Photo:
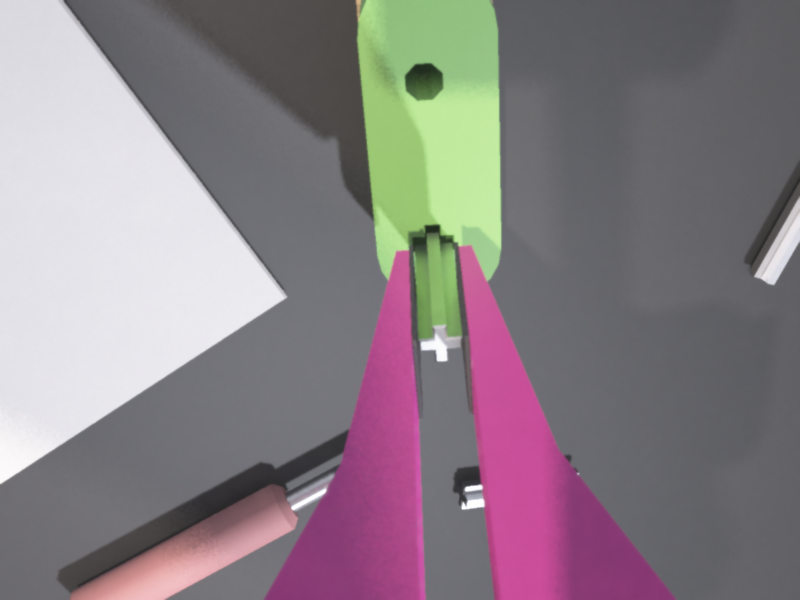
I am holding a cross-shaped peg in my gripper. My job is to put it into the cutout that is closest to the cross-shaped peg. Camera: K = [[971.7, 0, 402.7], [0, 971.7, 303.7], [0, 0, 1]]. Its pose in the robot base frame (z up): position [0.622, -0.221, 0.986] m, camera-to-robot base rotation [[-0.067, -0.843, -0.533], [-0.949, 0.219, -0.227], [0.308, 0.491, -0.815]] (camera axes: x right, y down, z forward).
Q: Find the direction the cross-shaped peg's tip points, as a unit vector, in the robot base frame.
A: [0.00, -0.30, -0.95]

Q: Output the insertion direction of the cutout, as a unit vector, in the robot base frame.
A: [0.00, -0.30, -0.95]

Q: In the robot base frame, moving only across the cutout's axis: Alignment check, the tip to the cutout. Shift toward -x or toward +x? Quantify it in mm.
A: +x, 1.1 mm

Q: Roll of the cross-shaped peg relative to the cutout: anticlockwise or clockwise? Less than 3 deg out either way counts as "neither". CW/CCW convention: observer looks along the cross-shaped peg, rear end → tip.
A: neither

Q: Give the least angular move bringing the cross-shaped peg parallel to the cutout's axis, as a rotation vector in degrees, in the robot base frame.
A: [0, 0, 0]

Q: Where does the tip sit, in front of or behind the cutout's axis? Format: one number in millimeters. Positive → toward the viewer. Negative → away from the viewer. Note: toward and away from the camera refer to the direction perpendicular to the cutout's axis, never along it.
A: -1.1

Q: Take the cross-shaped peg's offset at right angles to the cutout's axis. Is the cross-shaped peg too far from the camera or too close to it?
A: Too far from the camera, by 1.1 mm.
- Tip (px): [433, 248]
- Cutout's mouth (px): [433, 243]
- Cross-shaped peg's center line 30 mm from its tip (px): [439, 331]
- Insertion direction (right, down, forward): [-0.01, -0.53, 0.85]
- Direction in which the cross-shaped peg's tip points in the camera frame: [-0.01, -0.53, 0.85]

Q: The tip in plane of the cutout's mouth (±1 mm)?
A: Yes
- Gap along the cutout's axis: 0.2 mm
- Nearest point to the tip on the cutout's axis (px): [433, 243]
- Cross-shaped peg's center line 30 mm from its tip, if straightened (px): [439, 331]
